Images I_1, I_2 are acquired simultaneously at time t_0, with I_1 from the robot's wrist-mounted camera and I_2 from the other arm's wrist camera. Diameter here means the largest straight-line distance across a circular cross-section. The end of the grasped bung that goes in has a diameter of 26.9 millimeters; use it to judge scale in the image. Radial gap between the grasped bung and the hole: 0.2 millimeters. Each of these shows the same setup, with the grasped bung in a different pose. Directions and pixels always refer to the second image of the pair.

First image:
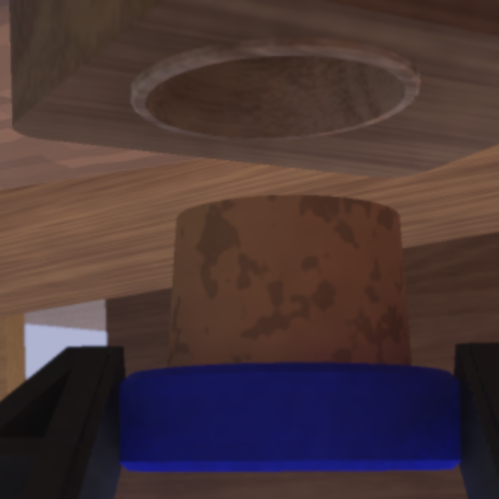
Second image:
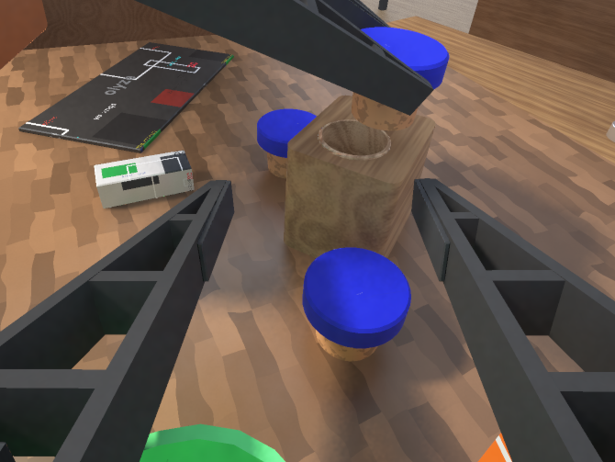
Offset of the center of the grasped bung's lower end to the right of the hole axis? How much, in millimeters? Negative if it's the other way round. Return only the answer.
9.4

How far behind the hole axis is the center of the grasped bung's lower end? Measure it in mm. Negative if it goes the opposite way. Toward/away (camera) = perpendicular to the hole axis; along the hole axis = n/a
3.6

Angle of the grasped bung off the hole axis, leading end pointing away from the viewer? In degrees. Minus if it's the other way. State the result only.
2

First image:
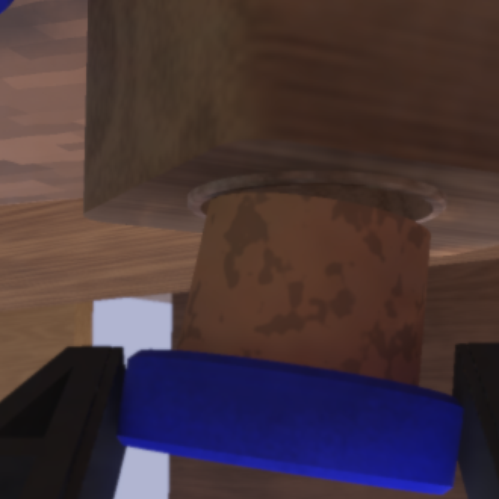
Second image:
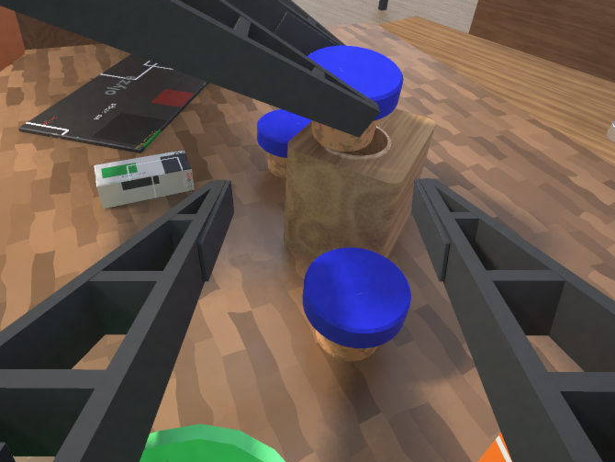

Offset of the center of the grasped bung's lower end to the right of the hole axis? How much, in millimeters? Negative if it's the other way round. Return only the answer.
-5.4

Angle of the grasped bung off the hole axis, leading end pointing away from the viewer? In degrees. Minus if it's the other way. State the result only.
8

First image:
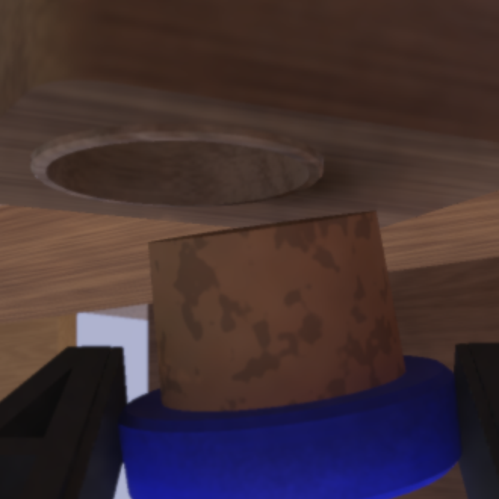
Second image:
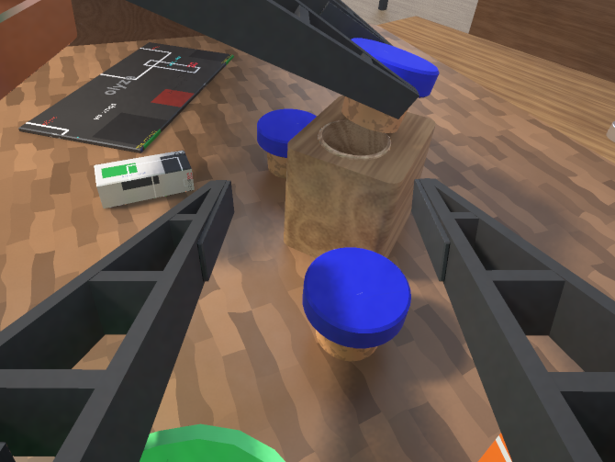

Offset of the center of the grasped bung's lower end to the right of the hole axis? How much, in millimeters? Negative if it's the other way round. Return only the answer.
4.8

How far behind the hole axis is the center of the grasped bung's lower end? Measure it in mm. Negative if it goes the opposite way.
9.8

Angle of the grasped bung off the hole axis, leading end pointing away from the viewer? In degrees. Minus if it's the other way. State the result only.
-10
